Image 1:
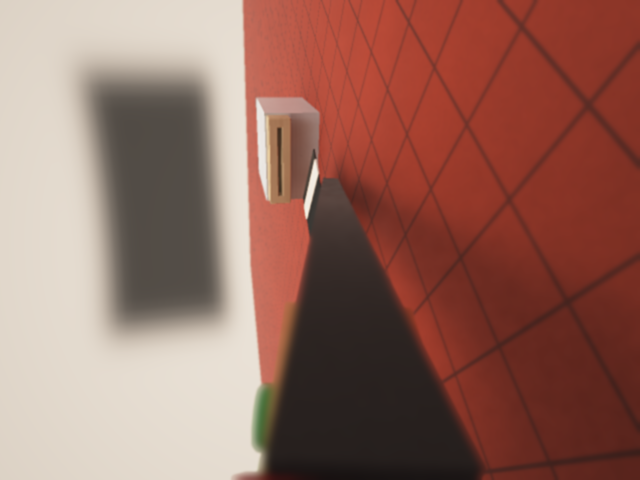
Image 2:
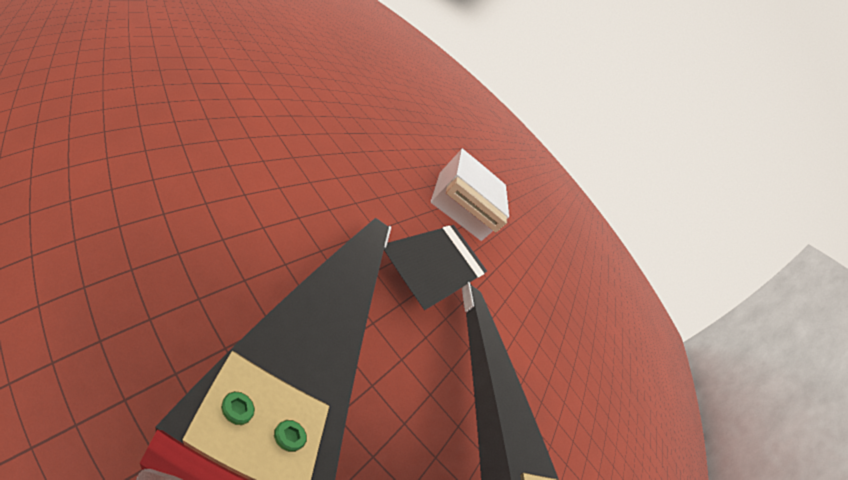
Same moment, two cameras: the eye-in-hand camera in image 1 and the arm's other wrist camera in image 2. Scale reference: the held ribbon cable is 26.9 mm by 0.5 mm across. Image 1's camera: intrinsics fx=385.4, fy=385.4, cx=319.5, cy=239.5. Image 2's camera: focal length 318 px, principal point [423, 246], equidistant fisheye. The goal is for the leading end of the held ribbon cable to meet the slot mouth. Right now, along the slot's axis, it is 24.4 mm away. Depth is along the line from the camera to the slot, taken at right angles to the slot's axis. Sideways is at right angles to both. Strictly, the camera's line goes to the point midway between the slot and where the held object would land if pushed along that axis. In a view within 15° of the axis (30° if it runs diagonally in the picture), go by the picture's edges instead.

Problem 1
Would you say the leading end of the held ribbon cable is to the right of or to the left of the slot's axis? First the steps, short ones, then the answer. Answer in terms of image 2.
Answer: Tip at [470, 247], slot at [476, 208]
Gap along the axis ≈ 24.4 mm
Pushed straight in, it lands at [472, 219]
Its miss has a component of 3.4 px to the left
Scale that way ≈ 1.92 px/mm
Offset = 3.4 / 1.92 = 1.8 mm
Answer: Left
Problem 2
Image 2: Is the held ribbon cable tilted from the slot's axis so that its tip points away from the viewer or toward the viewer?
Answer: Away
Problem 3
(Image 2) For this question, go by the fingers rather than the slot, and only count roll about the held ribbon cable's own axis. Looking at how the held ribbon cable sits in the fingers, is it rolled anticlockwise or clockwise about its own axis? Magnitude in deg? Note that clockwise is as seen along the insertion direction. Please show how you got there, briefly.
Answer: Across its tip, its midline runs from [454, 226] to [486, 270]
Square in the fingers, that would run from [454, 226] to [486, 270]
So it's rolled about 0°
Answer: 0°
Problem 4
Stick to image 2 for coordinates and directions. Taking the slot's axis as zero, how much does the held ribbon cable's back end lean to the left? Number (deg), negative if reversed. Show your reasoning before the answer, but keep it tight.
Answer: Tip at [470, 247]
50 mm back along its center line: [403, 276]
If it were straight, that would be at [461, 334]
The difference has a component of 62.1 px to the left
At about 2.93 px/mm, that's 62.1 / 2.93 = 21.2 mm
Its back end leans asin(21.2 / 50) = 25° that way, so its tip points to the right
Answer: 25
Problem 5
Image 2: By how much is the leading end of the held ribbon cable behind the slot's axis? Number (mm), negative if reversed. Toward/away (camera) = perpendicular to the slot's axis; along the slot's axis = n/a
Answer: 7.1
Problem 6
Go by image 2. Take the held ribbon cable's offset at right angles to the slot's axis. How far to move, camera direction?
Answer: 7.1 mm toward the camera.
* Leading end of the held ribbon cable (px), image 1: [308, 175]
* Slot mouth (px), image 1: [280, 163]
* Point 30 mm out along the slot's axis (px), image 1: [291, 190]
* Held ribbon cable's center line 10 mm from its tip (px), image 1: [312, 199]
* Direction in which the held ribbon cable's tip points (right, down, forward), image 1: [-0.15, -0.88, 0.46]
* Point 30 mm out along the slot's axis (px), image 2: [474, 243]
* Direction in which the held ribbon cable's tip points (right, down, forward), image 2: [0.57, -0.19, 0.80]
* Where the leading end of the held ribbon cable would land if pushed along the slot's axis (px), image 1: [296, 155]
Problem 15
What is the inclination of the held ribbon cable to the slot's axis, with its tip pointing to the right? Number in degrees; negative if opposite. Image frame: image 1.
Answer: 15
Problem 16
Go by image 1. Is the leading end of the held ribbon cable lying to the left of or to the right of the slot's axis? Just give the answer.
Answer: Right
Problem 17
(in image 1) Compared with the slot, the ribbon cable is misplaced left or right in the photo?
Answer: Right
